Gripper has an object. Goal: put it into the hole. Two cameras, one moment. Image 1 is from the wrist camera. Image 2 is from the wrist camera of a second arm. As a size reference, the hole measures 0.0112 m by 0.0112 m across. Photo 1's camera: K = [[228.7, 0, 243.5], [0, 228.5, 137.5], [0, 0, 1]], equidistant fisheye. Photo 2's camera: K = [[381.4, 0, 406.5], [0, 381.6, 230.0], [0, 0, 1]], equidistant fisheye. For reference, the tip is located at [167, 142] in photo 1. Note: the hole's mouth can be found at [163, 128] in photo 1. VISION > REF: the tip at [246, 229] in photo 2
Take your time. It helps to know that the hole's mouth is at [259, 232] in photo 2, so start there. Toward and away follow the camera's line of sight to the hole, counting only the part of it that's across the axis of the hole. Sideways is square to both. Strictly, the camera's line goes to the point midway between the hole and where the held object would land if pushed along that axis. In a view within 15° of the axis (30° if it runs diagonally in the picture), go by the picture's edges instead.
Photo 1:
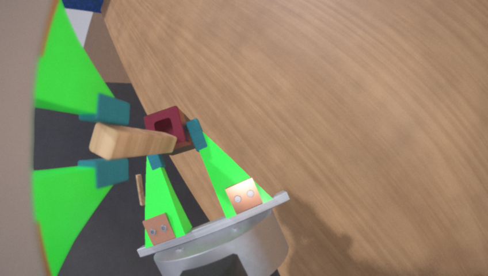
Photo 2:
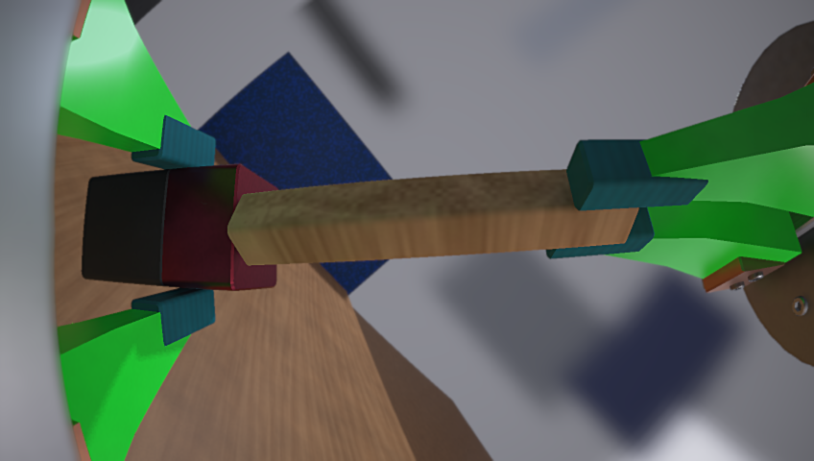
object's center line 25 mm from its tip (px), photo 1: [150, 142]
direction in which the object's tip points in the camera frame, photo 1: [0.00, 0.03, 1.00]
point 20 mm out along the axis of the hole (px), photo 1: [151, 121]
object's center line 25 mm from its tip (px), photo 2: [383, 219]
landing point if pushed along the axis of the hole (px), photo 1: [168, 142]
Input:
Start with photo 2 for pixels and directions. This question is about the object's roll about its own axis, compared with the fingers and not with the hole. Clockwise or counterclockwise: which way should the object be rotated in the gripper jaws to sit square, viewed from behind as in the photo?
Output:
Counterclockwise
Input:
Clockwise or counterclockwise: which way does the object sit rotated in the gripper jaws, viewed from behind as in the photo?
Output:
Clockwise
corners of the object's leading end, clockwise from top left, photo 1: [162, 131], [177, 137], [172, 153], [157, 147]
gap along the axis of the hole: 1.4 mm
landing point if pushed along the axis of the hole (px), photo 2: [239, 229]
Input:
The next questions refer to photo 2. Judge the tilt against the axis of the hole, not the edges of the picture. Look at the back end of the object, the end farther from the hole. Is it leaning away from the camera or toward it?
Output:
Toward it
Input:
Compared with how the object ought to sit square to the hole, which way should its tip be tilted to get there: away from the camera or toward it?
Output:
Toward it
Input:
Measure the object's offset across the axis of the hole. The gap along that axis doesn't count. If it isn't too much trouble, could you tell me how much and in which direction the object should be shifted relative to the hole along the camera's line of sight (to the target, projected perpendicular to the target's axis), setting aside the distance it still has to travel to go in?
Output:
9.2 mm away from the camera
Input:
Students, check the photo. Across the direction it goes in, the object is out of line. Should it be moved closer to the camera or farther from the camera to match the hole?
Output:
Farther
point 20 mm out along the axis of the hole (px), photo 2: [355, 232]
